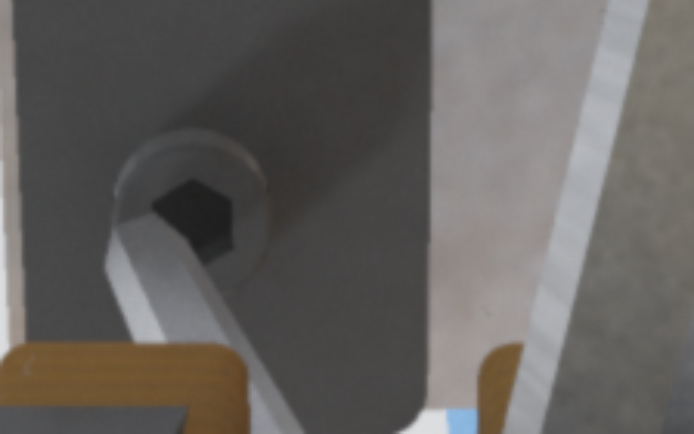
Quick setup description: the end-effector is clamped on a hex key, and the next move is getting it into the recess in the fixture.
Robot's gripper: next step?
Swing the hex key's back end 6 degrees to the left, pivoting on its tip. Turn it 13 degrees anticlockwise, as seen from its back end. Shift the hex key 3.0 mm to the right and 1.3 mm toward the top of the picture. Then guide it straight in.
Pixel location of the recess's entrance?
(193, 225)
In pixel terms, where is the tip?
(145, 253)
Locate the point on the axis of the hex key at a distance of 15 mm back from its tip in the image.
(172, 307)
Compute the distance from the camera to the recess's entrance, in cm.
13.6 cm
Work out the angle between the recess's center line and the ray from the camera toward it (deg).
11
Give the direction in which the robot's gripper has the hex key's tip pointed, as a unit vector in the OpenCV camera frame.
[-0.20, -0.27, 0.94]
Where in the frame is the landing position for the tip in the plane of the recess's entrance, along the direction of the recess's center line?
(145, 247)
